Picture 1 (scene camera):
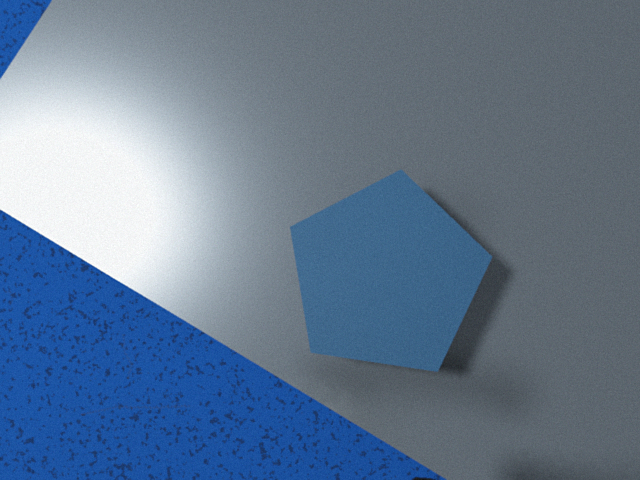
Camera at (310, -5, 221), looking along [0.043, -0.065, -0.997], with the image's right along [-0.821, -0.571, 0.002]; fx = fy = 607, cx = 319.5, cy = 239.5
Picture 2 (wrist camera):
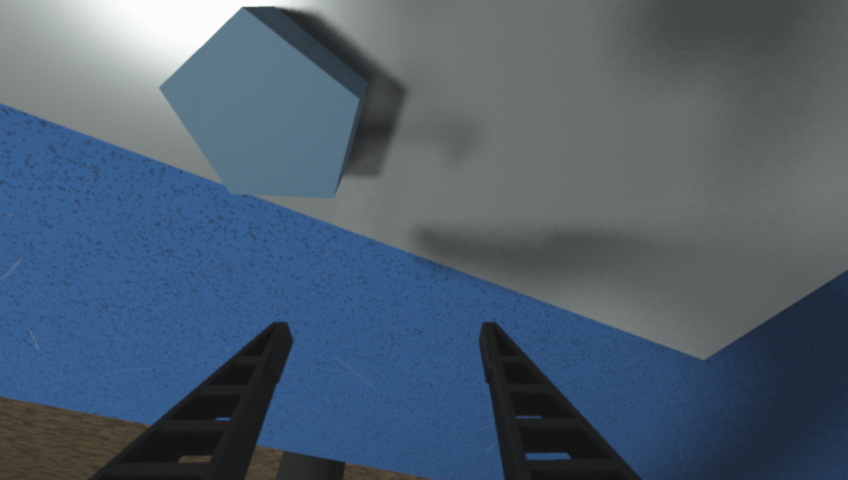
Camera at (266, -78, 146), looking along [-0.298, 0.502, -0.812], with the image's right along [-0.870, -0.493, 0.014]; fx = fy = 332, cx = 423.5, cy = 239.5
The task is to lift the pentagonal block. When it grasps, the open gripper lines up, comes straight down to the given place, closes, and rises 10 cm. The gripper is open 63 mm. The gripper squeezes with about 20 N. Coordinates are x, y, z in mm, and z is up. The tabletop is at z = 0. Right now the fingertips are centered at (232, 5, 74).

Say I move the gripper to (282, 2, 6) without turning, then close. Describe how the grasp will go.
It's held firmly, and lifts cleanly.

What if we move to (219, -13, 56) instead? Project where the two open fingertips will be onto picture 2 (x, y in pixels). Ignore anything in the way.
(355, 272) and (530, 273)

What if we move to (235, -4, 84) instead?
(278, 335) and (494, 335)

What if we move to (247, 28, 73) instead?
(229, 353) and (408, 352)

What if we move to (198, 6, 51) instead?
(385, 313) and (534, 314)
